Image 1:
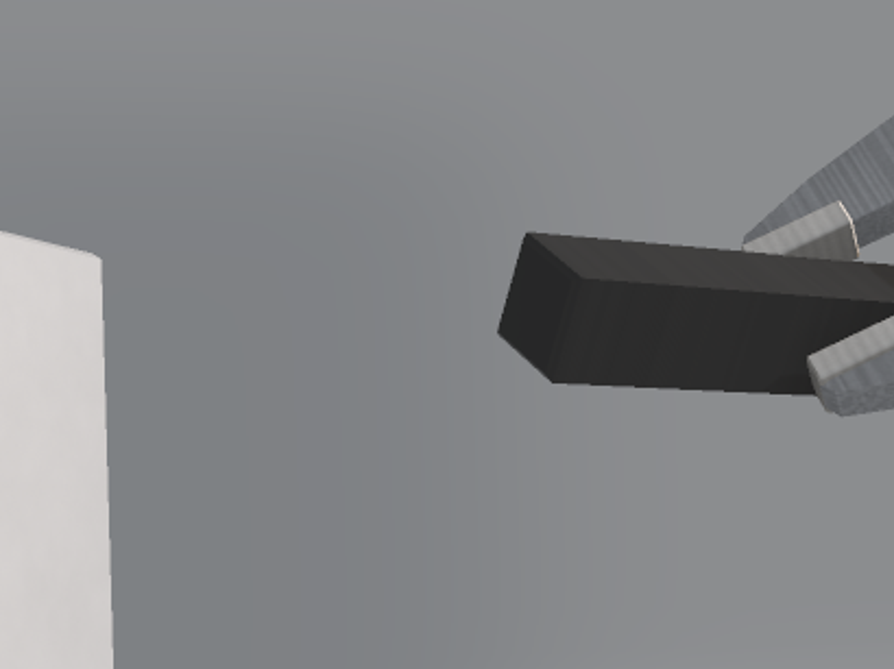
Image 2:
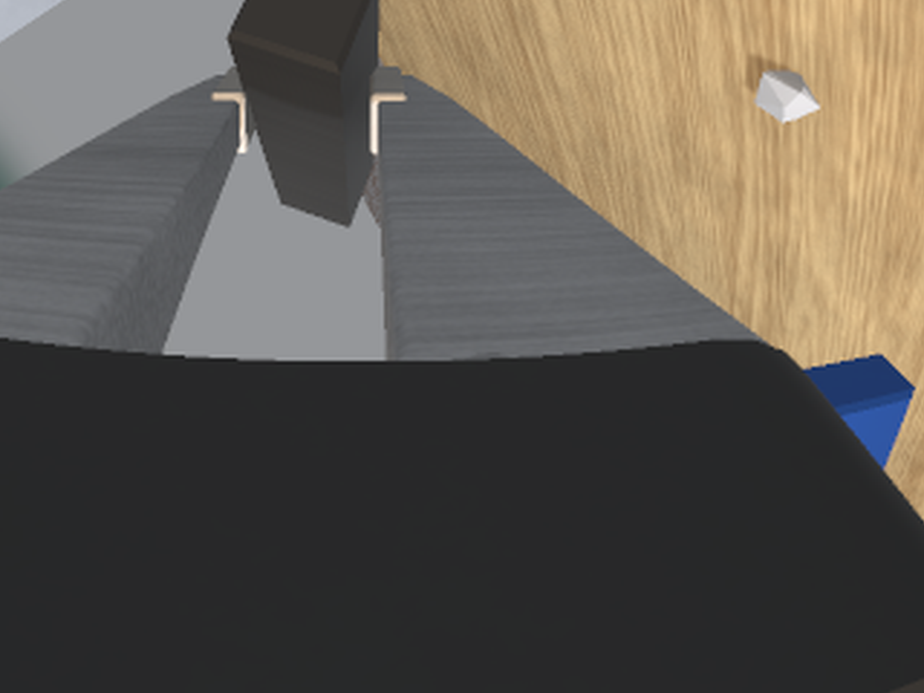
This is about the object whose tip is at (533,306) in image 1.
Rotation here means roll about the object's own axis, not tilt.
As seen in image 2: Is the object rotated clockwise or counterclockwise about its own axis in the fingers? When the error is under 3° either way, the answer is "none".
Clockwise
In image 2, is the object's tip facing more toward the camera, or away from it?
Away
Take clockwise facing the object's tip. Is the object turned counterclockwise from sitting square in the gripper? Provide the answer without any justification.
Yes
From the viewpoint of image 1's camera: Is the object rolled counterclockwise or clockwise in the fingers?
Counterclockwise
